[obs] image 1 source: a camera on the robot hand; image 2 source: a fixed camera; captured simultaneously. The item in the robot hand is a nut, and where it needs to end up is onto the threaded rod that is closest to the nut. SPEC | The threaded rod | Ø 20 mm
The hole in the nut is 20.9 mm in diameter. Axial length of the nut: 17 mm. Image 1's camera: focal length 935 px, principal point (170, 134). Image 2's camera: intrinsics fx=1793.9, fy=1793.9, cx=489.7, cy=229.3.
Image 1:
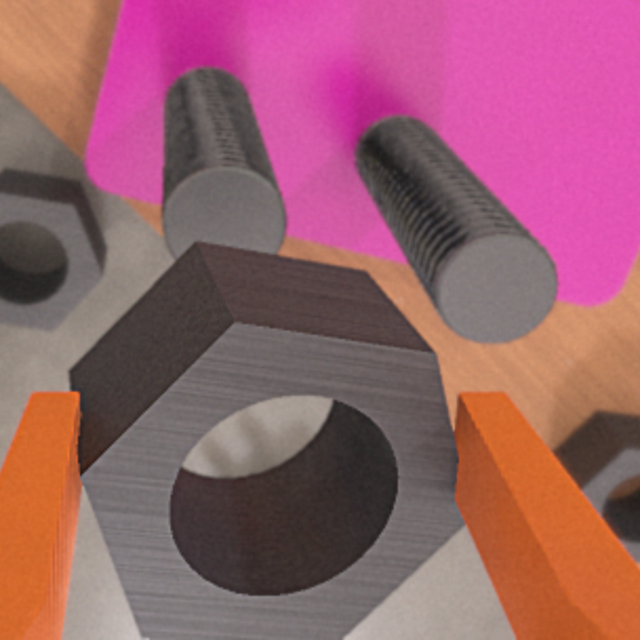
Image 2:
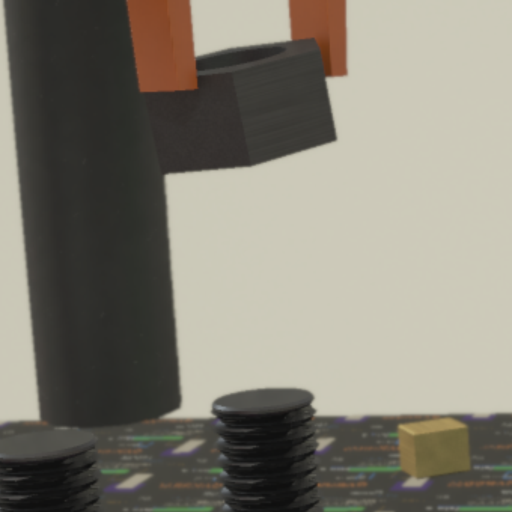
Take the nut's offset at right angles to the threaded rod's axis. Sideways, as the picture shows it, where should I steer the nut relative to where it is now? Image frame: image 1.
Further right

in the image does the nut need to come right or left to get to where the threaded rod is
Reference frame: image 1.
right

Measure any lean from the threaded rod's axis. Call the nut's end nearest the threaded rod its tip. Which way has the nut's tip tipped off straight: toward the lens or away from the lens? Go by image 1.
Toward the lens, by 2°.

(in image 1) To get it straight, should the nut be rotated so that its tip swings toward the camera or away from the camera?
Away from the camera

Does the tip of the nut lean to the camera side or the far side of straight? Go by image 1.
It leans to the camera side, by 2°.

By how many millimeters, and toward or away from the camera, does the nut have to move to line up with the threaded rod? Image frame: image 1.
0.7 mm away from the camera.

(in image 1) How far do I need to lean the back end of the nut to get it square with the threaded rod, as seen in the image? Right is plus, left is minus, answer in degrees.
-9°
